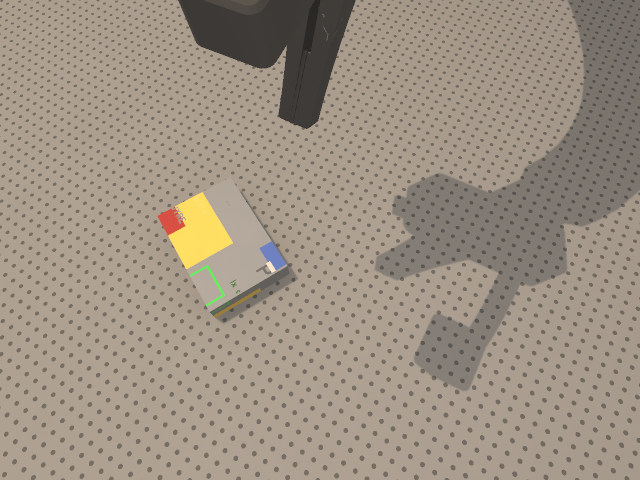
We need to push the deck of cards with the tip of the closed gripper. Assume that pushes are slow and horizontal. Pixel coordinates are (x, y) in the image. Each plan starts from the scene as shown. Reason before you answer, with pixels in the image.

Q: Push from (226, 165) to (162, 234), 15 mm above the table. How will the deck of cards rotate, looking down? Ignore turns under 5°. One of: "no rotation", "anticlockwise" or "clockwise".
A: Center of mass: (223, 244)
Looking along the push, its line passes 44 mm right of the center of mass.
Pushing on the right turns it counterclockwise.
Answer: anticlockwise

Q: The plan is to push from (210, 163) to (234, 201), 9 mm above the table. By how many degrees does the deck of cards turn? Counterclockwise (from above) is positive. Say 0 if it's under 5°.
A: Center of mass: (223, 244)
Looking along the push, its line passes 27 mm left of the center of mass.
Pushing on the left turns it clockwise.
Answer: -14

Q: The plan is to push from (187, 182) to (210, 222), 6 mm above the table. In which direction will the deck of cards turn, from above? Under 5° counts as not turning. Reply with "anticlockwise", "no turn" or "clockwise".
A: Center of mass: (223, 244)
Looking along the push, its line passes 1 mm left of the center of mass.
That leaves almost no lever to turn it.
Answer: no turn

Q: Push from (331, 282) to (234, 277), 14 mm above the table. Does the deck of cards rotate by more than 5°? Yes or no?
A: Center of mass: (223, 244)
Looking along the push, its line passes 29 mm left of the center of mass.
Pushing on the left turns it clockwise.
Answer: Yes

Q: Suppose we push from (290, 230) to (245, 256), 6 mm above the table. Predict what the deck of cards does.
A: Center of mass: (223, 244)
Looking along the push, its line passes 18 mm left of the center of mass.
Pushing on the left turns it clockwise.
Answer: It slides, and turns clockwise by about 15° (seen from above).

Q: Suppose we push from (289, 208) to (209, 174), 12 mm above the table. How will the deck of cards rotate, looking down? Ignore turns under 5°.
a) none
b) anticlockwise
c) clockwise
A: Center of mass: (223, 244)
Looking along the push, its line passes 52 mm right of the center of mass.
Pushing on the right turns it counterclockwise.
Answer: b
